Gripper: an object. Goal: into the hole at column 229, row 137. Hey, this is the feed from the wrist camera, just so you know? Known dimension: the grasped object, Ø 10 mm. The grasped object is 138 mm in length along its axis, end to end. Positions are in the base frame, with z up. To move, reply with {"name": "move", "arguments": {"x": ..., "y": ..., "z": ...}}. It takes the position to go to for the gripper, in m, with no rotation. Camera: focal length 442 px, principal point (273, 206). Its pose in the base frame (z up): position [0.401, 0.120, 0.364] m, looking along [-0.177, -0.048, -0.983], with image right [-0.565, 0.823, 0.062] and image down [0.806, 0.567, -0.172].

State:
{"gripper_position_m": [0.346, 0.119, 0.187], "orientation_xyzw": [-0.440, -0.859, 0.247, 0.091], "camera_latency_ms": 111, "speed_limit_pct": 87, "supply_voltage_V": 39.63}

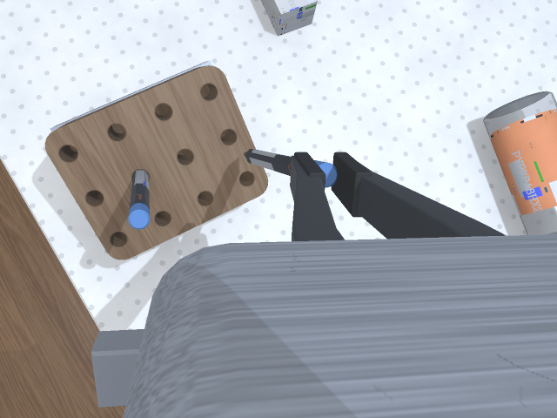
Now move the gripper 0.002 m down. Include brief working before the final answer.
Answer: Now at [0.346, 0.119, 0.187]
Move by [0.000, 0.000, -0.002]
x: 0.346 + 0.000 = 0.346
y: 0.119 + 0.000 = 0.119
z: 0.187 - 0.002 = 0.185
So: {"name": "move", "arguments": {"x": 0.346, "y": 0.119, "z": 0.185}}

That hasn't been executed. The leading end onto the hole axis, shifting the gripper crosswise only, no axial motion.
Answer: {"name": "move", "arguments": {"x": 0.344, "y": 0.107, "z": 0.193}}
